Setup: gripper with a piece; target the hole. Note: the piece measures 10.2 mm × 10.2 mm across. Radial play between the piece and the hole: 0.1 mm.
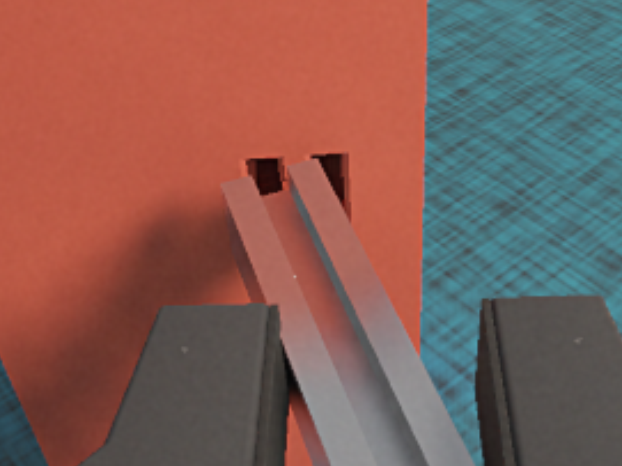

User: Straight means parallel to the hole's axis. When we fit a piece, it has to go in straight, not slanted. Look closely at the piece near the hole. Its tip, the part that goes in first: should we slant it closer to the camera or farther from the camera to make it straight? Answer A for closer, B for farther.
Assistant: B
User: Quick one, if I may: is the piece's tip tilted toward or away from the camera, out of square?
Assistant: Toward
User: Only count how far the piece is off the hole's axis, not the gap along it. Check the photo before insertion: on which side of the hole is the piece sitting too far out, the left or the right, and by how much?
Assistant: The left, 2.7 mm
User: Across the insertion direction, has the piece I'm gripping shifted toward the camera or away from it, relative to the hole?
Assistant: It has shifted toward the camera.
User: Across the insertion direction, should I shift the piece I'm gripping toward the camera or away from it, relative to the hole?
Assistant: I should shift it away from the camera.
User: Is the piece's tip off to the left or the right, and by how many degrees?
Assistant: The left, 16°
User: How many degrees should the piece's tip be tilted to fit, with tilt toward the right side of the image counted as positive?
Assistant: 16°
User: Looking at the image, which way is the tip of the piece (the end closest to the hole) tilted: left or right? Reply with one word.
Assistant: left
